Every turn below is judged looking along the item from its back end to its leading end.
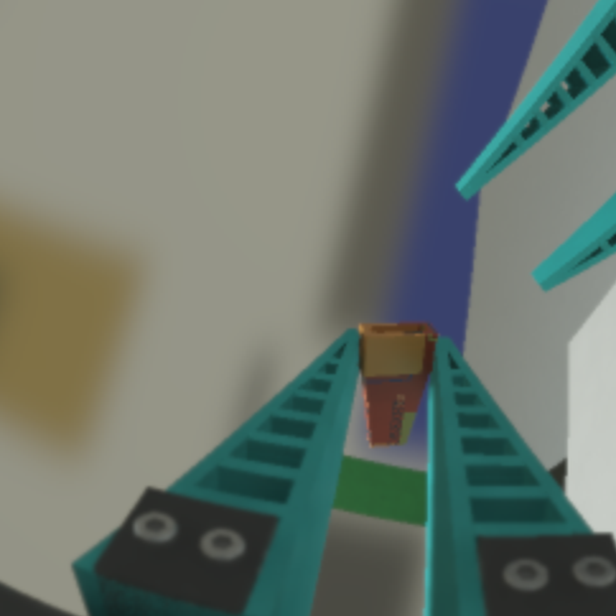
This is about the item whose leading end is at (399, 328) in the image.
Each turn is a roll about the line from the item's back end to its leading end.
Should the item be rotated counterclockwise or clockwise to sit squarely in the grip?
counterclockwise
